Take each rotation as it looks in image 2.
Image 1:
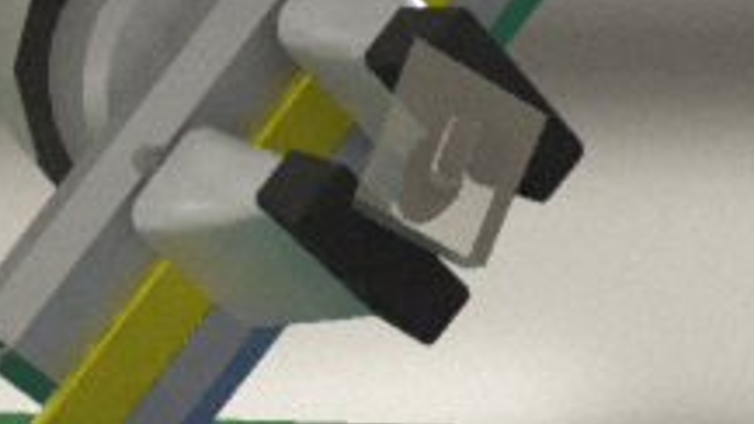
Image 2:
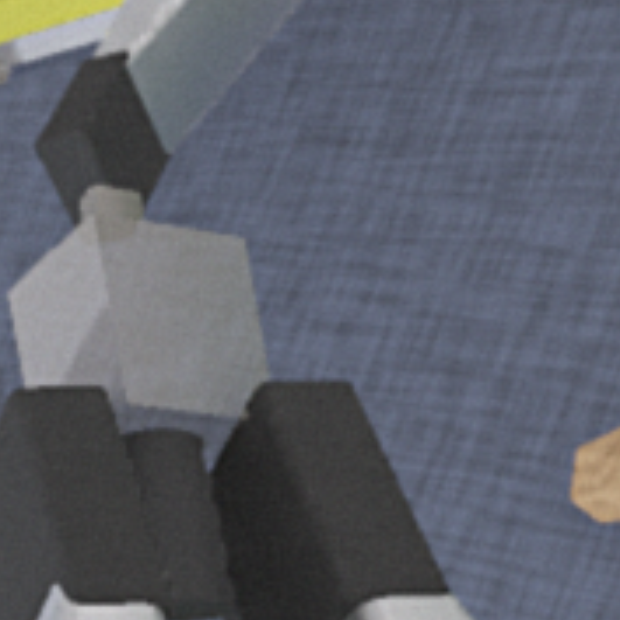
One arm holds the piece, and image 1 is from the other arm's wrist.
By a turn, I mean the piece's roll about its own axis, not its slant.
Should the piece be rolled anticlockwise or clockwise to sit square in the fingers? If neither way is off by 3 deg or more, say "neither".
Anticlockwise
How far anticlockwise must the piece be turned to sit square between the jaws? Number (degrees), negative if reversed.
16
